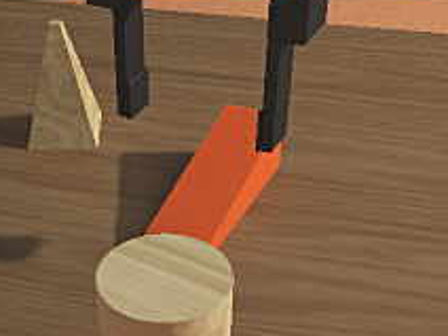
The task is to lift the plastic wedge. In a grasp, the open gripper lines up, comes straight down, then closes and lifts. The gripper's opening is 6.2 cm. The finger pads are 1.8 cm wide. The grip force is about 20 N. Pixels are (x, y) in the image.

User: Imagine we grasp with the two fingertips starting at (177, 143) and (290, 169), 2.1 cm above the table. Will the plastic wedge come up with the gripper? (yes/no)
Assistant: yes
